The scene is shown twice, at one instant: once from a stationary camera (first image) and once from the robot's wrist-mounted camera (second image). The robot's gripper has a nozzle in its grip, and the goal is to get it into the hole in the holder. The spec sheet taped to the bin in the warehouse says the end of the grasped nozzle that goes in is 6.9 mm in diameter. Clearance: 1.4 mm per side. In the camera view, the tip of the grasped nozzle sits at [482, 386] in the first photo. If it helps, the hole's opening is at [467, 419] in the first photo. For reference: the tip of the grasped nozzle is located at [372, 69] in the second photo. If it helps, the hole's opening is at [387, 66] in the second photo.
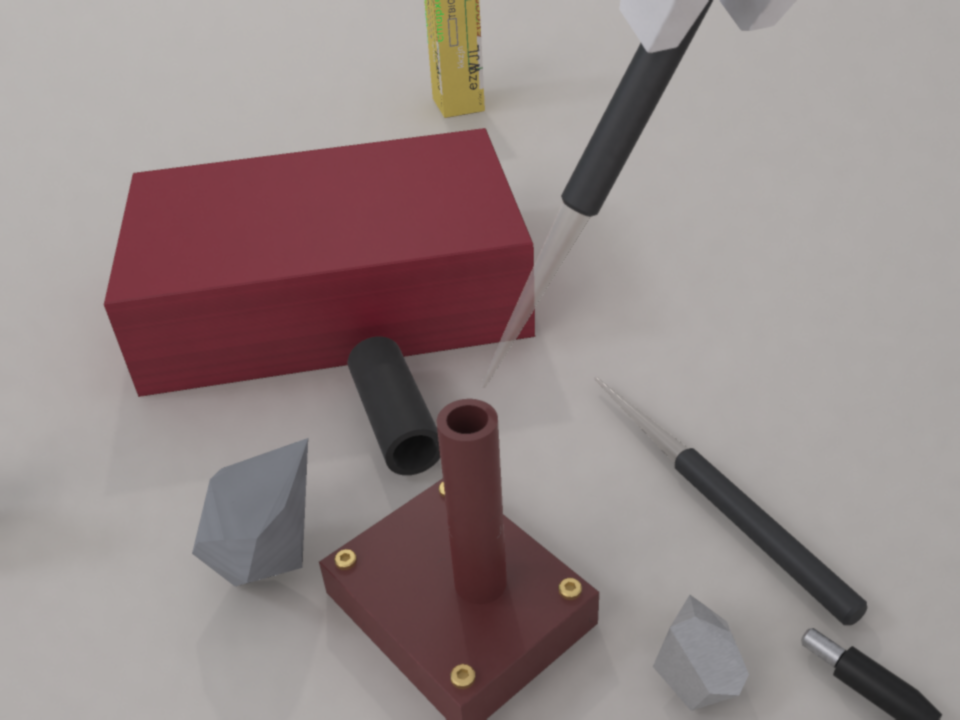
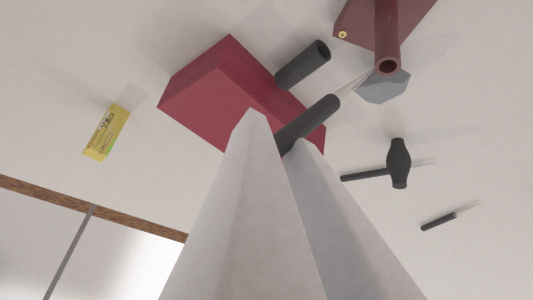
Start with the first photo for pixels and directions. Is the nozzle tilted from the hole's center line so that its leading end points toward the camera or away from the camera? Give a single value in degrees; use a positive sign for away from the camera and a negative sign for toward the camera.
-15
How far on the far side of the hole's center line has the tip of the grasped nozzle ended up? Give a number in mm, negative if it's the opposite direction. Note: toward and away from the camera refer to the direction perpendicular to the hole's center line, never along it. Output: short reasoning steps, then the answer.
The first photo: leading end at [482, 386], hole at [467, 419]
The second photo: leading end at [372, 69], hole at [387, 66]
Let g be the gap along the axis, d the offset away from the first photo's camera, and s the offset to the right in the first photo
s ≈ 4.1 mm
In the first photo it looks 7.3 mm out along the axis: 0.73 g + 0.68 d - 0.01 s = 7.3
In the second photo it looks -7.9 mm across the axis (right is positive): -0.96 d - 0.29 s = -7.9
Solving: g = 3.5 mm, d = 7.0 mm
Answer: 7.0
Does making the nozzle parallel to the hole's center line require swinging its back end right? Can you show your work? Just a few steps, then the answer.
Leading end at [482, 386]
50 mm back along its center line: [584, 194]
If it were straight, that would be at [470, 196]
The difference has a component of 119.0 px right
At about 4.87 px/mm, that's 119.0 / 4.87 = 24.4 mm
Its back end leans asin(24.4 / 50) = 29° that way, so its leading end points left
Answer: No
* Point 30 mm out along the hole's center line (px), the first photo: [458, 314]
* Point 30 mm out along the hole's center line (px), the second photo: [389, 106]
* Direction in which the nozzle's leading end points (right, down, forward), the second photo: [0.61, -0.48, 0.63]
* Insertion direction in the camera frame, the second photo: [0.18, -0.82, 0.54]
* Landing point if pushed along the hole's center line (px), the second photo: [372, 65]
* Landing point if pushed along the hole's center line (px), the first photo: [483, 397]
